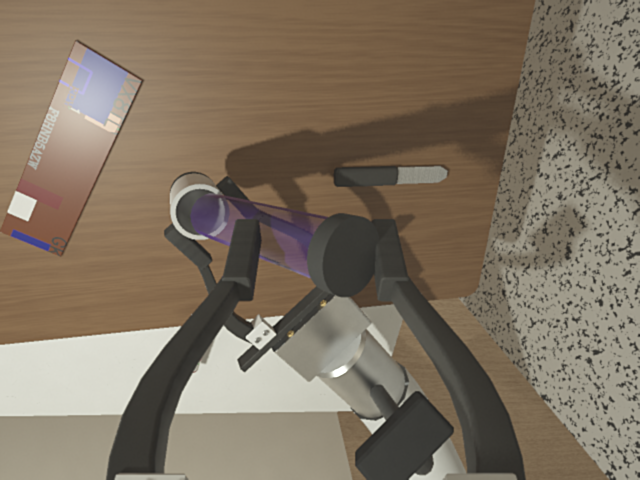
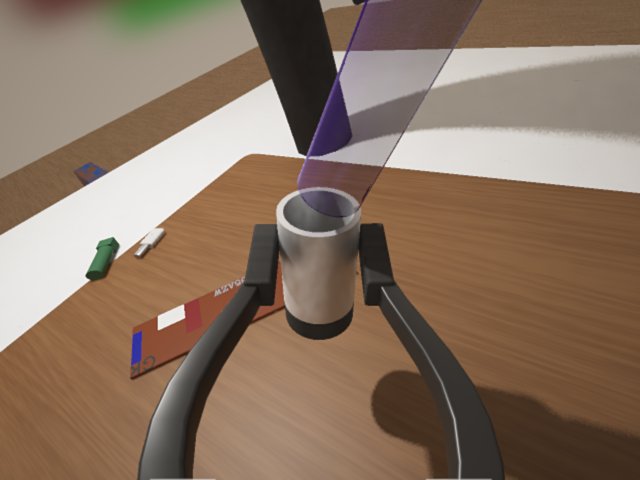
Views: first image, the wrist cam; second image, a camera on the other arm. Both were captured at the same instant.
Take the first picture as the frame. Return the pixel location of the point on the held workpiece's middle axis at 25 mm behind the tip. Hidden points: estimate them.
(232, 221)

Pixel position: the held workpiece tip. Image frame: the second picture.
(329, 192)

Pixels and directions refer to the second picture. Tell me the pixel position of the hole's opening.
(318, 210)

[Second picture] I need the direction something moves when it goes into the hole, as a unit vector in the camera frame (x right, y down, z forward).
[0.01, 0.77, 0.64]

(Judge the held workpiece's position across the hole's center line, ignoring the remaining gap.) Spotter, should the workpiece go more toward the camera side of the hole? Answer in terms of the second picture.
No

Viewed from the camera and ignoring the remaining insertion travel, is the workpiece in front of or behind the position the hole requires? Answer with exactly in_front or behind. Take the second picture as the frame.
in_front

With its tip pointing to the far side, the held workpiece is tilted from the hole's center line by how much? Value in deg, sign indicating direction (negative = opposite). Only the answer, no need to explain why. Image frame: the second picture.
12

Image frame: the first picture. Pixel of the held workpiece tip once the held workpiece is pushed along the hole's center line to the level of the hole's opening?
(209, 211)

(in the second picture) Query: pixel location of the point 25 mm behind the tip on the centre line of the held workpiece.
(353, 142)

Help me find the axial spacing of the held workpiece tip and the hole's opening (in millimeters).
10 mm

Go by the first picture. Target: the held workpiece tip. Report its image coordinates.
(211, 215)

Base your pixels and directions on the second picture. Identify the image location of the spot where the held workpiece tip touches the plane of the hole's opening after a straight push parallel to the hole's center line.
(328, 214)

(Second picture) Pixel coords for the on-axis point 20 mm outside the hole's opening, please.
(318, 166)

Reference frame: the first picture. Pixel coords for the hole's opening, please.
(200, 212)

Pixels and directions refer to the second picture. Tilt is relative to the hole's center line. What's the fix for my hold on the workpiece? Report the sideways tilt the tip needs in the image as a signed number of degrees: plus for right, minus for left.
18°

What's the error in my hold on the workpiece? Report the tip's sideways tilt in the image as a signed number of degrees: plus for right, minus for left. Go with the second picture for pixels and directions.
-18°

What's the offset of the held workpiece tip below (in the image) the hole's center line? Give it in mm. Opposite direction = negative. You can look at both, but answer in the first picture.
0
